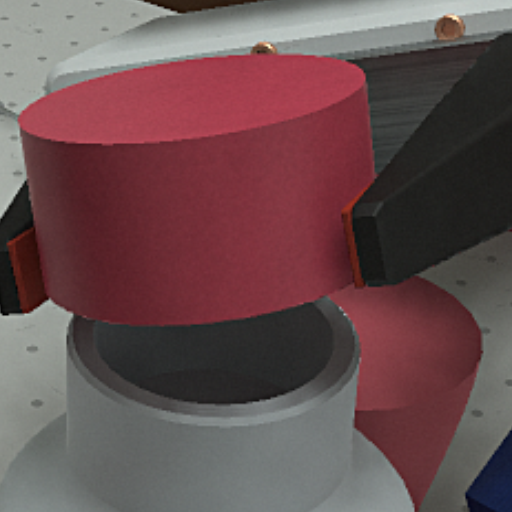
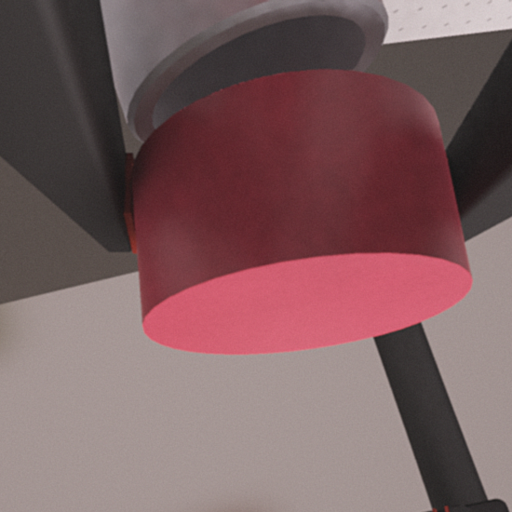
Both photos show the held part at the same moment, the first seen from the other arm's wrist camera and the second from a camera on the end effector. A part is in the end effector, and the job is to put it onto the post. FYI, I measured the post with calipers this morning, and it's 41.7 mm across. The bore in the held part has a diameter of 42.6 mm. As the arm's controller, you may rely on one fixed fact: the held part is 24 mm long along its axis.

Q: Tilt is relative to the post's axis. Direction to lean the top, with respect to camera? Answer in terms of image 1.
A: Toward the camera.

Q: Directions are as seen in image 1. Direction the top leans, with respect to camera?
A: Away from the camera.

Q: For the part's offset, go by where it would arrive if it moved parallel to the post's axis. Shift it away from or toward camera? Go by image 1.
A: Away

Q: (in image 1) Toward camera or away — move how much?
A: 2 mm away from the camera.

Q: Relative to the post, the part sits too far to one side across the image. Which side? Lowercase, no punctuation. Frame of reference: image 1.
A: left

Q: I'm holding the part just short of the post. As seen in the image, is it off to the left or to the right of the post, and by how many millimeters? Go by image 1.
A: To the left, 1 mm

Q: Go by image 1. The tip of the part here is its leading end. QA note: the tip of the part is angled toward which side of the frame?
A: Right

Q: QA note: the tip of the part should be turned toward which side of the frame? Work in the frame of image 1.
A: Left

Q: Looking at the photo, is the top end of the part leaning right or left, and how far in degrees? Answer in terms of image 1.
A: Left, 9°
